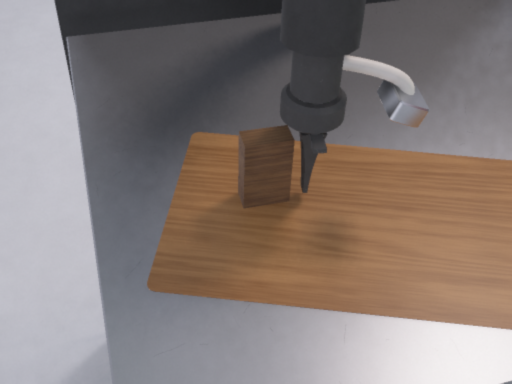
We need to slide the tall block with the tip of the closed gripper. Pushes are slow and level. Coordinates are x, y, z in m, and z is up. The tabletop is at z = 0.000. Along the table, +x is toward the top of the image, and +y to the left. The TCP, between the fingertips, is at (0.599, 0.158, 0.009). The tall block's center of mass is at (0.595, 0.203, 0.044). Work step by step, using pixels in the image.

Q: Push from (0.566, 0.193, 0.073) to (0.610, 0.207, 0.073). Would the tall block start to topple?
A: Center of mass: (265, 167)
Path: (276, 164) to (262, 137)
The push is 0.073 m up, and the edge of the base is 0.013 m past the center of mass.
Tipping takes table friction over about 0.2, and most tables have more.
Answer: Yes
